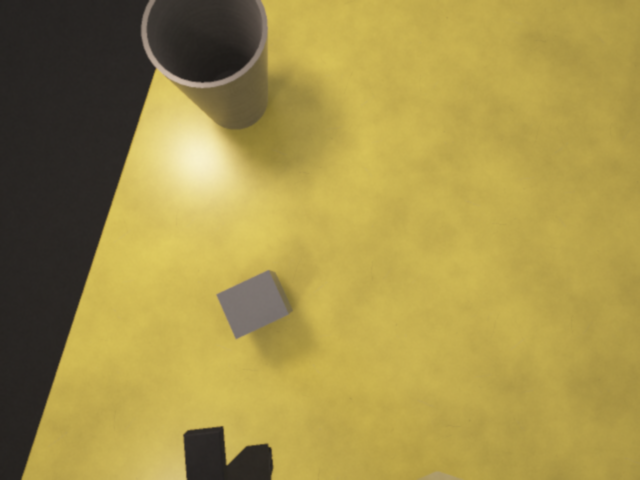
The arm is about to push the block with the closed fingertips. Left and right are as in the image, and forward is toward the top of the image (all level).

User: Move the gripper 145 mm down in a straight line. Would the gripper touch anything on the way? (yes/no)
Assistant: yes
